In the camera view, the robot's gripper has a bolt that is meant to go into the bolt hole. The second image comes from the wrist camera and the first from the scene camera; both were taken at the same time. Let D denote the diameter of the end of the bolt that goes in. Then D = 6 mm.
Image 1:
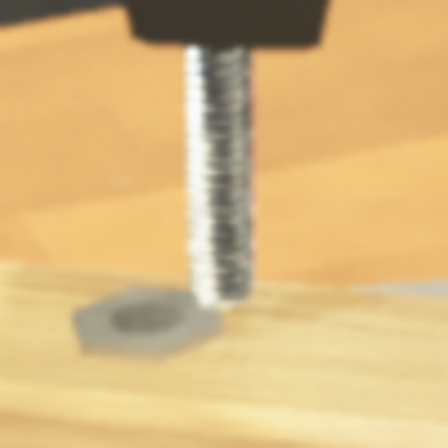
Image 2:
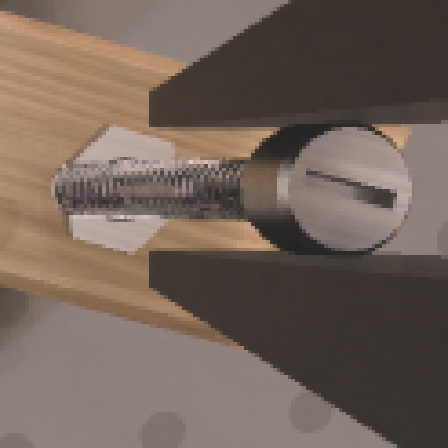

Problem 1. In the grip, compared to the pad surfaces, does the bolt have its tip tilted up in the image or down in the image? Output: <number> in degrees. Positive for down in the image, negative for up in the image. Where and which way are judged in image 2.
0
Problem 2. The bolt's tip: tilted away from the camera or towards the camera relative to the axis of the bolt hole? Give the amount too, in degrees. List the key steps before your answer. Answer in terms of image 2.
Tip at x=75, y=189
30 mm back along its center line: x=244, y=189
If it were straight, that would be at x=268, y=241
The difference has a component of 36.2 px towards the camera
At about 10.0 px/mm, that's 36.2 / 10.0 = 3.6 mm
Its rear end leans asin(3.6 / 30) = 7° that way, so its tip points away from the camera
Answer: away, 7°
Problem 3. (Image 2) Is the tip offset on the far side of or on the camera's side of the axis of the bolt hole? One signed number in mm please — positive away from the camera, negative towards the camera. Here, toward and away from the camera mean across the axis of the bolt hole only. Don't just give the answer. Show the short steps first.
Image 2: tip at x=75, y=189, bolt hole at x=122, y=190
Image 1: tip at x=222, y=292, bolt hole at x=146, y=317
Let g be the gap along the axis, d the offset away from image 2's camera, and s the offset downward in image 2
s ≈ 1.3 mm
In image 2 it looks -4.4 mm out along the axis: 0.57 g + 0.82 d = -4.4
In image 1 it looks 1.6 mm out along the axis: 0.92 g + 0.16 d + 0.37 s = 1.6
Solving: g = 2.4 mm, d = -7.1 mm
Answer: -7.1
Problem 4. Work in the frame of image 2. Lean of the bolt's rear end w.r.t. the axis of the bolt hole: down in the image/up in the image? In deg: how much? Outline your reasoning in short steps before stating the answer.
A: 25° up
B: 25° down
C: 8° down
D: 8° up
Tip at x=75, y=189
30 mm back along its center line: x=244, y=189
If it were straight, that would be at x=268, y=241
The difference has a component of 44.5 px up in the image
At about 11.04 px/mm, that's 44.5 / 11.04 = 4.0 mm
Its rear end leans asin(4.0 / 30) = 8° that way, so its tip points down in the image
Answer: D
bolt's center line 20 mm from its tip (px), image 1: x=220, y=103
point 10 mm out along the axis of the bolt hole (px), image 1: x=137, y=217
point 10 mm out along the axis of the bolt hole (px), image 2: x=181, y=205
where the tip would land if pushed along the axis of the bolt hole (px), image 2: x=62, y=185
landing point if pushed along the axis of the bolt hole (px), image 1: x=224, y=317
